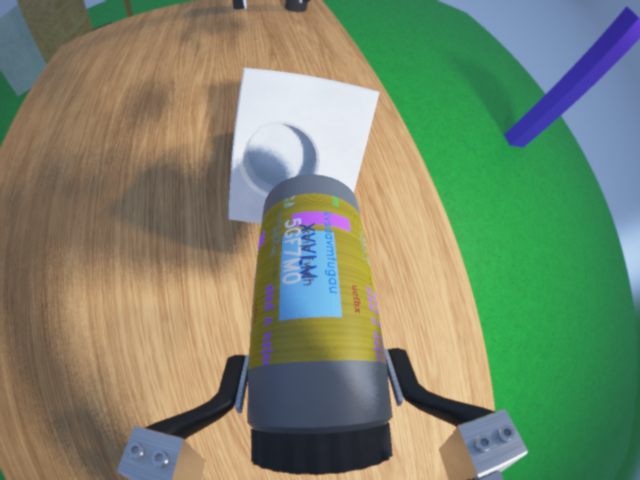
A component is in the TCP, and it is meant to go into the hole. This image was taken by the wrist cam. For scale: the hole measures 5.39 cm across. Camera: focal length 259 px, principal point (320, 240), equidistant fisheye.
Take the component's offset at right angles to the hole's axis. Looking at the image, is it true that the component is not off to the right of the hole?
No
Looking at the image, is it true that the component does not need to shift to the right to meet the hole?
Yes
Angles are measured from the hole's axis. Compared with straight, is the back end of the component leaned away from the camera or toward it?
Away from the camera
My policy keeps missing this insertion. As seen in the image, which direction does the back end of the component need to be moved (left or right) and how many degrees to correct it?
Left, 4.2 degrees
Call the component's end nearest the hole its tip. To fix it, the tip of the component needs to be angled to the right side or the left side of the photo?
It needs to be angled to the right side.
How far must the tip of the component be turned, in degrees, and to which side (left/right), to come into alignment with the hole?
4.2 degrees, right
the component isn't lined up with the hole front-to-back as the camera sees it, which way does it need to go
forward, toward the camera
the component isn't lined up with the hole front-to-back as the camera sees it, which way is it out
back, away from the camera
